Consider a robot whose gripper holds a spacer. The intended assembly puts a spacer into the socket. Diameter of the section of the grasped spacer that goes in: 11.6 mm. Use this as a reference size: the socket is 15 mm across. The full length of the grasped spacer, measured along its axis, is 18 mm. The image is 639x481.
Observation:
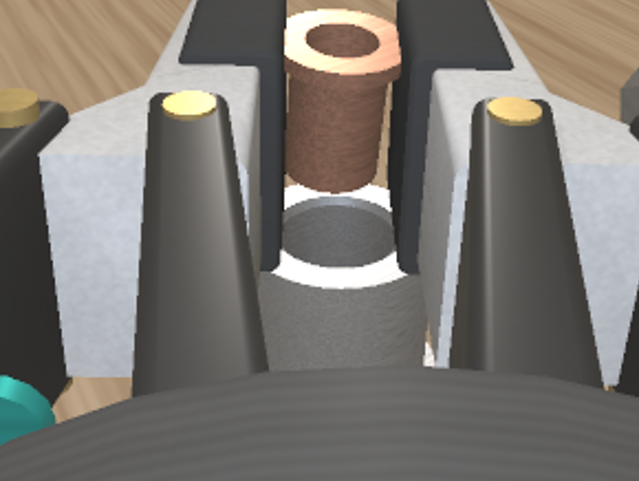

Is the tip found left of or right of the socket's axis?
Left
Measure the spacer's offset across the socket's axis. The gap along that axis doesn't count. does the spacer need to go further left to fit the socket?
no
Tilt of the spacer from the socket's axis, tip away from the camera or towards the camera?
Away
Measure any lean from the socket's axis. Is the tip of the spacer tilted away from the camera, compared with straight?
Yes
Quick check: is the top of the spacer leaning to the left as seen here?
No.
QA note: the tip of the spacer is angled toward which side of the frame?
Left
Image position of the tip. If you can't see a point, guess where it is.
(330, 165)
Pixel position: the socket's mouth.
(337, 229)
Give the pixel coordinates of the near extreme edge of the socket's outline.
(337, 263)
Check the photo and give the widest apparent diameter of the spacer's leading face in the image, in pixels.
93 px
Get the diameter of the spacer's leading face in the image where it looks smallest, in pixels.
53 px
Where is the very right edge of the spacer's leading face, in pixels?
(376, 169)
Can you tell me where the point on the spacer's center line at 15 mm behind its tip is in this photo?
(340, 59)
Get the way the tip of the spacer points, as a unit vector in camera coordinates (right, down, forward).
[-0.07, 0.84, 0.54]
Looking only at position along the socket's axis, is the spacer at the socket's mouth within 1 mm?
No
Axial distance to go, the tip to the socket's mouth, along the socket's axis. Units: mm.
9.4 mm
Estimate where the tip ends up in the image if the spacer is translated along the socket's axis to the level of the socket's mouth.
(328, 229)
